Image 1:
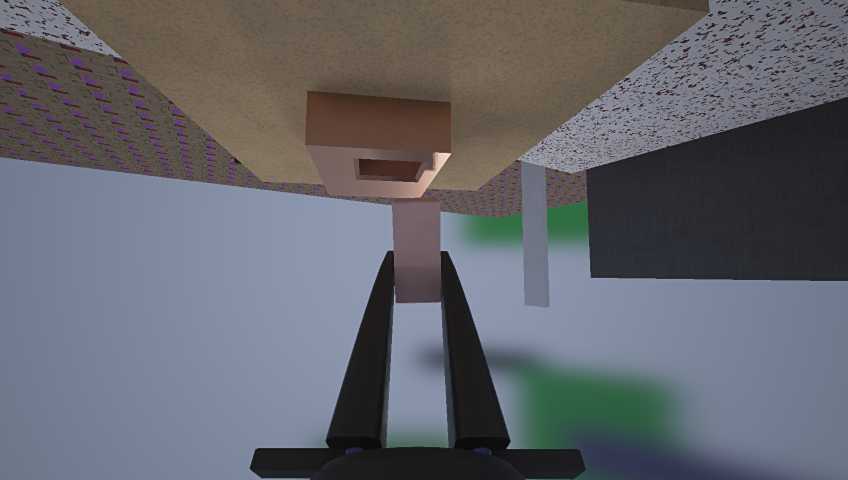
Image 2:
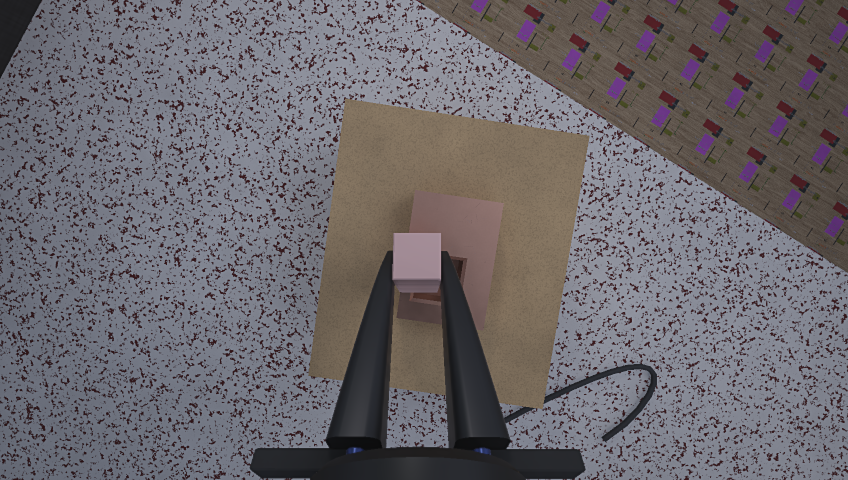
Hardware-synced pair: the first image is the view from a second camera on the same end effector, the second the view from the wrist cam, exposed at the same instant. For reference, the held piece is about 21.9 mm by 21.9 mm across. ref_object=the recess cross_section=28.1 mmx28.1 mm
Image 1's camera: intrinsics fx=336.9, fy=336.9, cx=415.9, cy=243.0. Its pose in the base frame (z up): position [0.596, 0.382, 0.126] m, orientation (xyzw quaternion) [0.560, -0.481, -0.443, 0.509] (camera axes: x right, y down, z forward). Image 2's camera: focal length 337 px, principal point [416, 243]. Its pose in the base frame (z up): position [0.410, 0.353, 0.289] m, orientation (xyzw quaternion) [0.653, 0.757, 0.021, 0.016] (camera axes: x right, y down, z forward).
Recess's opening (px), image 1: [389, 171]
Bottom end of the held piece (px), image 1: [416, 199]
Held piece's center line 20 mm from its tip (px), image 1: [416, 240]
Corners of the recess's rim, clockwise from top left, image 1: [358, 160], [423, 163], [414, 181], [359, 178]
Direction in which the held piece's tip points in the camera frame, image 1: [-0.02, -0.98, -0.22]
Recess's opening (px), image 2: [438, 279]
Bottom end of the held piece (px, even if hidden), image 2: [418, 273]
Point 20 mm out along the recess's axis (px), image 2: [440, 285]
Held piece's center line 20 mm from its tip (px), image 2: [418, 267]
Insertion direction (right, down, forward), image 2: [0.00, -0.05, 1.00]
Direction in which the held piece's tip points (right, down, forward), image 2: [0.02, 0.25, 0.97]
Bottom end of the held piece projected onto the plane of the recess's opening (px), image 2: [418, 271]
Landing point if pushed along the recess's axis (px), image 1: [416, 175]
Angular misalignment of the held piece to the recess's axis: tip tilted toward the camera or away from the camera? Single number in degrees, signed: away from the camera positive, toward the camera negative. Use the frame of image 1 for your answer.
-18
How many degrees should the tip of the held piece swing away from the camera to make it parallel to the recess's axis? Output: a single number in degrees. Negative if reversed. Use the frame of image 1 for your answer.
18
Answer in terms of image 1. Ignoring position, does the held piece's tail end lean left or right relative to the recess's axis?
Right
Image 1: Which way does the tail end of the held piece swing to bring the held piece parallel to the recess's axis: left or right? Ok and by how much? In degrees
2 degrees left
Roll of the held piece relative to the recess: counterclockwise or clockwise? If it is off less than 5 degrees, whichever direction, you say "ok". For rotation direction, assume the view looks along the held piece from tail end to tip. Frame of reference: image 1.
Counterclockwise
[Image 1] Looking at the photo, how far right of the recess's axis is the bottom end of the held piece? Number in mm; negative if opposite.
13
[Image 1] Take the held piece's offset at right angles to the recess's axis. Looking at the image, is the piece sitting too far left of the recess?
No
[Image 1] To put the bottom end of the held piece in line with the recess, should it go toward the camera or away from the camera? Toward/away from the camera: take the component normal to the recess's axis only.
Toward
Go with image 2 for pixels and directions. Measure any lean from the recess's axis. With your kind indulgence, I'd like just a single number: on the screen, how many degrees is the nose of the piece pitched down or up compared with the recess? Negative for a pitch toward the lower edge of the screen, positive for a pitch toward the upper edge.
-18°
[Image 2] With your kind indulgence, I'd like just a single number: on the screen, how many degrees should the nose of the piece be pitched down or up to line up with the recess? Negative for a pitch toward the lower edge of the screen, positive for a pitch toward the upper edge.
+18°
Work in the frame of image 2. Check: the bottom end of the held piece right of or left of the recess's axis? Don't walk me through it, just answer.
Left
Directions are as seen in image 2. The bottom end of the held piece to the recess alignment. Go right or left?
Right
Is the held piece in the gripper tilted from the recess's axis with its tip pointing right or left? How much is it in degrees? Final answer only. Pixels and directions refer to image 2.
1 degree right
